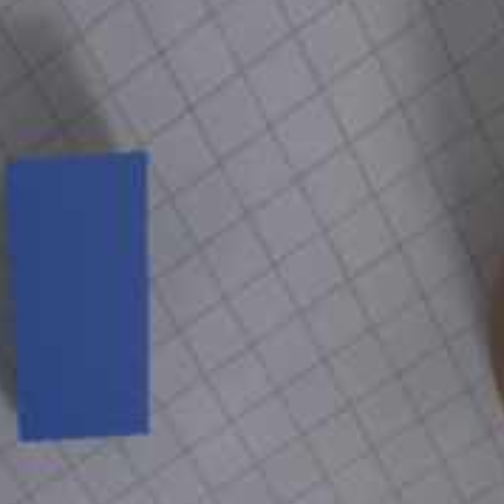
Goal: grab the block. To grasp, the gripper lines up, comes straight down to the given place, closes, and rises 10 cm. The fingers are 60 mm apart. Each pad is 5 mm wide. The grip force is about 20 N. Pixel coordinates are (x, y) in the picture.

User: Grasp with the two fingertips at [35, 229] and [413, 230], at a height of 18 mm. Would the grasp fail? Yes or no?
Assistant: Yes
